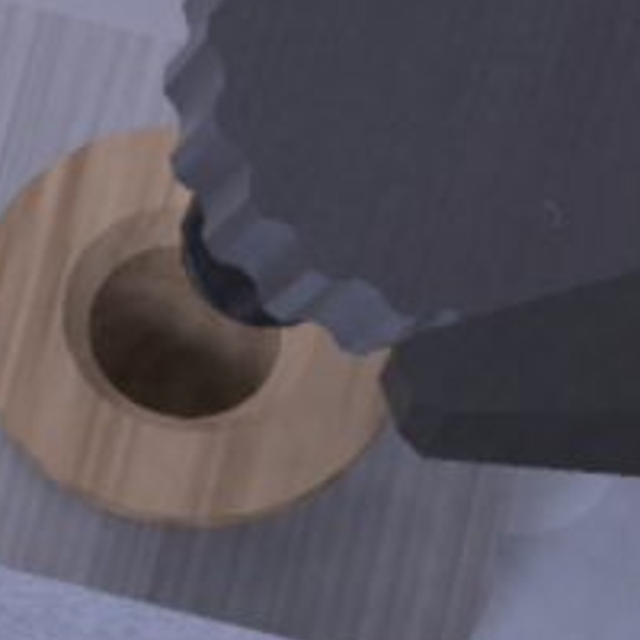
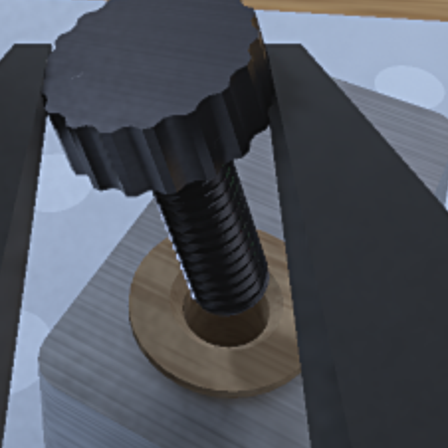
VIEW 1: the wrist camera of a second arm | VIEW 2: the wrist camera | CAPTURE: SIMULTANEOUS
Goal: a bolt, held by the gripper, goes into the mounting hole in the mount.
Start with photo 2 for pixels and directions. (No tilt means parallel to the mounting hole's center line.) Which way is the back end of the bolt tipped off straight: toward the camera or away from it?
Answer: The back end is tipped toward the camera.
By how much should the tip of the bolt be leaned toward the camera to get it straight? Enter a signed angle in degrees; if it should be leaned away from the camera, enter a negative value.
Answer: 2°
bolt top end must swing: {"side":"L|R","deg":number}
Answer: {"side":"R","deg":16}
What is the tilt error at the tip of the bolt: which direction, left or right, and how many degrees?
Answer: Right, 16°
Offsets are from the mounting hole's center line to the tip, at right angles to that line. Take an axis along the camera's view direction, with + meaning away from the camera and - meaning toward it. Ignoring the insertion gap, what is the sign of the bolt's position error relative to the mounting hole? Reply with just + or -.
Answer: -
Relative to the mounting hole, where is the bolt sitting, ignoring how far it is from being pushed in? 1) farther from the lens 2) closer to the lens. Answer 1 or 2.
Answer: 2
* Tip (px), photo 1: (266, 242)
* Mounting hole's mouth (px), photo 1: (189, 317)
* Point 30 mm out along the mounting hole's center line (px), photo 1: (263, 82)
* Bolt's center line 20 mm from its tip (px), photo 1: (351, 166)
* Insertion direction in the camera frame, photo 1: [0.01, 0.32, 0.95]
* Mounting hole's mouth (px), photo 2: (226, 299)
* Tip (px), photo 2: (230, 281)
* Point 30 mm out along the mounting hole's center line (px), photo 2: (233, 146)
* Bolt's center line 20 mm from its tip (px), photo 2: (194, 182)
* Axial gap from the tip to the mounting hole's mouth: 8 mm
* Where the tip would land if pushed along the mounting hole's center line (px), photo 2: (228, 322)
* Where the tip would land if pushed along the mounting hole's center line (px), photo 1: (245, 302)
